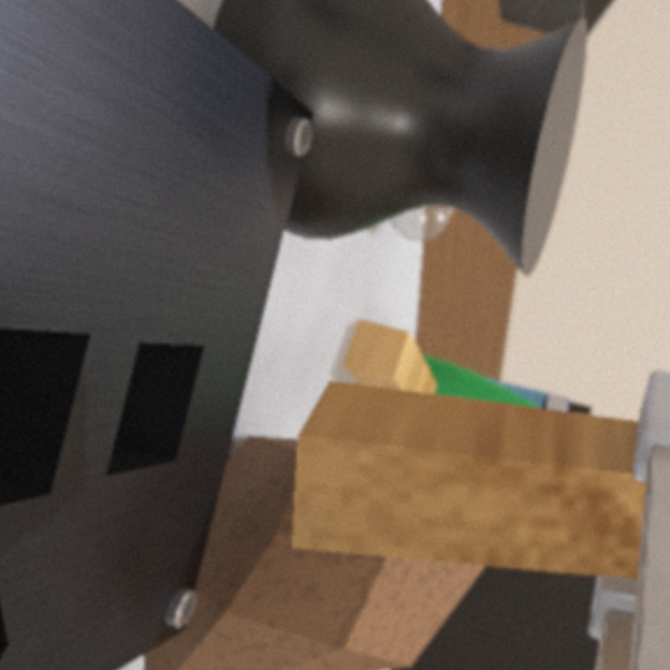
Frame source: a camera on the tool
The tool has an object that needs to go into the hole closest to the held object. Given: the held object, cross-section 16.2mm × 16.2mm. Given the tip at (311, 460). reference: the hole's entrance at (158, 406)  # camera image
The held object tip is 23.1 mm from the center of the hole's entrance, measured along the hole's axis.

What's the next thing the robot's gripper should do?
Tilt the object's back end 7.0 degrees down in the image and 6.7 degrees towards the camera, pivoting on its tip. Turn it 21.2 degrees clockwise, as seen from its back end. Shift the object 2 mm up in the image and 5 mm away from the camera. Then push it straight in.
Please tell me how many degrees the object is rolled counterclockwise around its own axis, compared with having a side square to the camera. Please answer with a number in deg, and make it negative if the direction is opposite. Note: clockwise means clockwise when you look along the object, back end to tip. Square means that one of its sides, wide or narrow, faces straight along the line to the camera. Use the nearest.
30.2
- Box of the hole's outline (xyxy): [105, 342, 204, 476]
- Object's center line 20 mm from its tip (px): (466, 478)
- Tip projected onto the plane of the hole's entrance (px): (132, 419)
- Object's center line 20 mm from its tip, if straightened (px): (461, 495)
